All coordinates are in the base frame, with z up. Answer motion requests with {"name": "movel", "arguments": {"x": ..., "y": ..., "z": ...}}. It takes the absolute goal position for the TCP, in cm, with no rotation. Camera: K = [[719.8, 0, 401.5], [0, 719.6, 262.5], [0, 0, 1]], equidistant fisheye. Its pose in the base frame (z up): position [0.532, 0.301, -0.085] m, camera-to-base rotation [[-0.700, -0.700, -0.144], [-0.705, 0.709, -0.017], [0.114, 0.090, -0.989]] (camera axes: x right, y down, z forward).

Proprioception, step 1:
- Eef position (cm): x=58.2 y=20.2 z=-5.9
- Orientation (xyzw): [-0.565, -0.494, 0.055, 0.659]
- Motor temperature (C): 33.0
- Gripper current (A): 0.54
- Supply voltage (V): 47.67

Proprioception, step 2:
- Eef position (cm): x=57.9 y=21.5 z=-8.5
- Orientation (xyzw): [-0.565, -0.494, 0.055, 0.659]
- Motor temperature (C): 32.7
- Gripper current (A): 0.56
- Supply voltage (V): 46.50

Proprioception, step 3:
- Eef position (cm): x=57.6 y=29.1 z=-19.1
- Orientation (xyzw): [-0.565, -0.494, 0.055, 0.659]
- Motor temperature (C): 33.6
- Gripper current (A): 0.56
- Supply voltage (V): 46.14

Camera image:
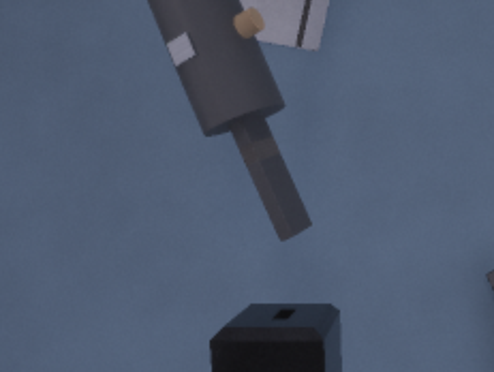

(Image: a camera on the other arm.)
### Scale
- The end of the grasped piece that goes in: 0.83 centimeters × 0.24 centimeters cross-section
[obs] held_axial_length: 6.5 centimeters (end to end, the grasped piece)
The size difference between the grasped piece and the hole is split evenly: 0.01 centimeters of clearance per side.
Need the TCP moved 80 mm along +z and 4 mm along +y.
{"name": "movel", "arguments": {"x": 57.6, "y": 29.5, "z": -11.1}}
